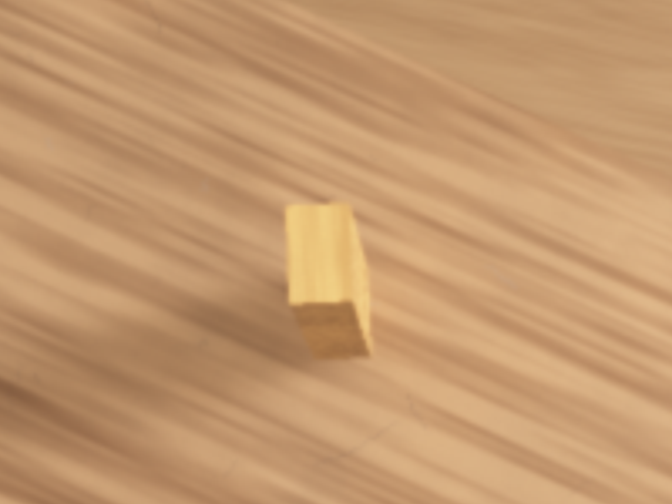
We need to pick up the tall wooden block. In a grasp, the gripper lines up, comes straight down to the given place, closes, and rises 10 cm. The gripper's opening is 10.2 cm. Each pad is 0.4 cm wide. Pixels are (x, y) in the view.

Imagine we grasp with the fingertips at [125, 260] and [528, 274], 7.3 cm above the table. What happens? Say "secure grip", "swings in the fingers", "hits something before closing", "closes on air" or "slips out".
secure grip
